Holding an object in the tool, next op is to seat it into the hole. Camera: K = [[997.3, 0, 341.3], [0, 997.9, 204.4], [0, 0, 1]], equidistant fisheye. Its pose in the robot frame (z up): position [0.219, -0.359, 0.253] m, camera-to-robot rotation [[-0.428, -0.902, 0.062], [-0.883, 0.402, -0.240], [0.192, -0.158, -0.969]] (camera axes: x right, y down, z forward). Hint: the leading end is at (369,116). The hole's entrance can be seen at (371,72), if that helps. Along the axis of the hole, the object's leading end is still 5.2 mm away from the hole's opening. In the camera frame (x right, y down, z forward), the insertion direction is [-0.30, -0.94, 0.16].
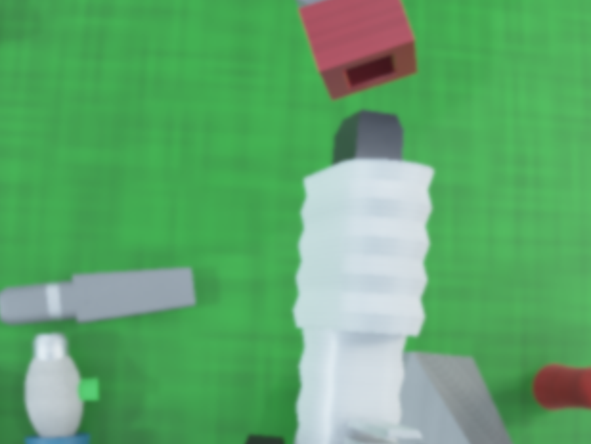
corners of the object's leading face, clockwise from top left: (343,119), (361,109), (396,114), (376,124)
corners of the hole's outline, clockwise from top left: (344,70), (392,54), (395,74), (351,88)
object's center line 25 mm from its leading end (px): (349,390)
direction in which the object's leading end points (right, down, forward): [0.07, -0.99, 0.13]
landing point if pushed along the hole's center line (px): (352,65)
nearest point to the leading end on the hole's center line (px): (387,121)
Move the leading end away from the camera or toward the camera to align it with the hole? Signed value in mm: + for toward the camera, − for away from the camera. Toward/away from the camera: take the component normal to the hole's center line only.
-4.5
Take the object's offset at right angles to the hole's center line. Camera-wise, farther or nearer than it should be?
Nearer
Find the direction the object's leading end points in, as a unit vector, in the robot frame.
[0.87, -0.49, 0.05]
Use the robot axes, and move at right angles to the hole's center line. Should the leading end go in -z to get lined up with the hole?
yes
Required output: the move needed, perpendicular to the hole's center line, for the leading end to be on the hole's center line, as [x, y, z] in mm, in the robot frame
[-0.6, -2.7, -3.9]
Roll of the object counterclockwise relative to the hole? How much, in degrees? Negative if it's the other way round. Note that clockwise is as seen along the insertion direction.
-24
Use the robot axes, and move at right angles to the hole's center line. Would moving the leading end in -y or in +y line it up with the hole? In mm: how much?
-y, 2.7 mm
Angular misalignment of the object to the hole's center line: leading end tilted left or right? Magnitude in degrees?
right, 22°
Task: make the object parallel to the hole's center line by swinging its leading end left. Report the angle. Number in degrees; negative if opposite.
22
